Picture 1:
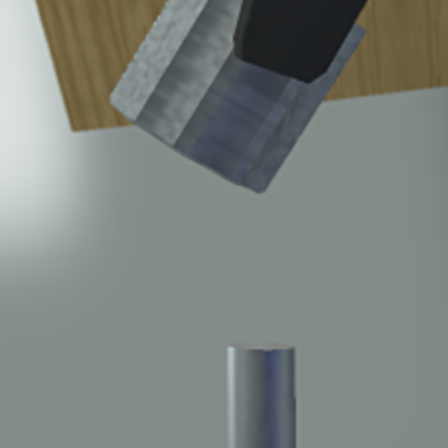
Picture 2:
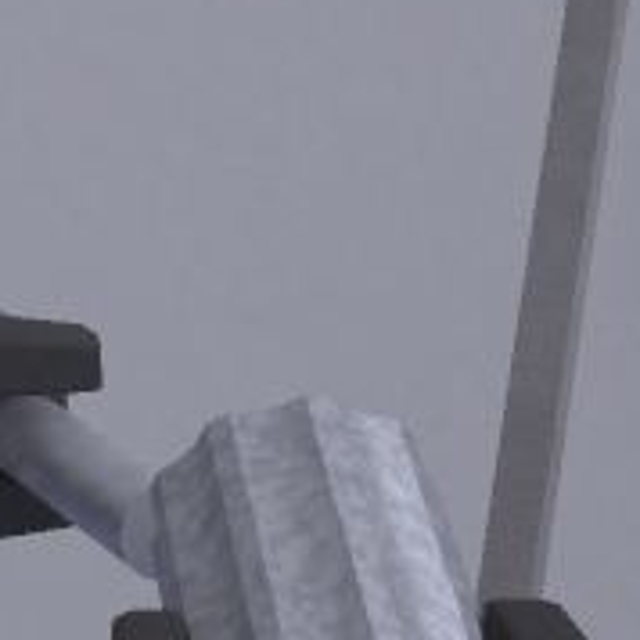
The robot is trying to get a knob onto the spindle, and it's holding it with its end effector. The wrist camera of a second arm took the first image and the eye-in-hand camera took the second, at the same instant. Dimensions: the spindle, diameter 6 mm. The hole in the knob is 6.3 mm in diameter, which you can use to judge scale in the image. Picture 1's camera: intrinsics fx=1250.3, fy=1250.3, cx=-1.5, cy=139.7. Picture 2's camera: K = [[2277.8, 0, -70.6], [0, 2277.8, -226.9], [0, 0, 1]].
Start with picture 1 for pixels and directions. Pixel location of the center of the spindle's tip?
(260, 345)

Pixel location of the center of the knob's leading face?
(185, 146)

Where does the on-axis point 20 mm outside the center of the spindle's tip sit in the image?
(258, 122)

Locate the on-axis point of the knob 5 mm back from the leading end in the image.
(214, 99)

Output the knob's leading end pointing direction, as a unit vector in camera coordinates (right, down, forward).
[-0.50, 0.85, 0.17]

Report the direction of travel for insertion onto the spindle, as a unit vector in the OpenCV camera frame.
[0.00, 1.00, -0.05]

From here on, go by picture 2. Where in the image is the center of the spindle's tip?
(165, 532)

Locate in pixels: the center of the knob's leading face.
(289, 501)

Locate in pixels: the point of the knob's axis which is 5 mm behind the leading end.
(308, 571)

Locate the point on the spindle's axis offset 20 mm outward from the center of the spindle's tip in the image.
(312, 636)

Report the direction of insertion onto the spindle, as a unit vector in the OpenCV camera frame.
[-0.30, 0.04, 0.95]

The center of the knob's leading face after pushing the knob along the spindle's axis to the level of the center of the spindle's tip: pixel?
(161, 425)

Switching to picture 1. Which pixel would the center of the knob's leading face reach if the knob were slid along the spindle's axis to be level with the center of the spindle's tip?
(186, 346)

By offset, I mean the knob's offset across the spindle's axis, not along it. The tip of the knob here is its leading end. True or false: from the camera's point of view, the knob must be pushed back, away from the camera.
True

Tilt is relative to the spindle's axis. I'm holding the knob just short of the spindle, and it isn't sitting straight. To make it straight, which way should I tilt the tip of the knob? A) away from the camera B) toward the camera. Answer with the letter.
B

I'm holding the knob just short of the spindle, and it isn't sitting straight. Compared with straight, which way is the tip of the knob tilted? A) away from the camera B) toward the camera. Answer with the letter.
A

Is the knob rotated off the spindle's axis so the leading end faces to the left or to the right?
Left

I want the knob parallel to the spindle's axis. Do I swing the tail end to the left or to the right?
Left

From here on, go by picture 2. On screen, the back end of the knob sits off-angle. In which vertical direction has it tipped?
Down
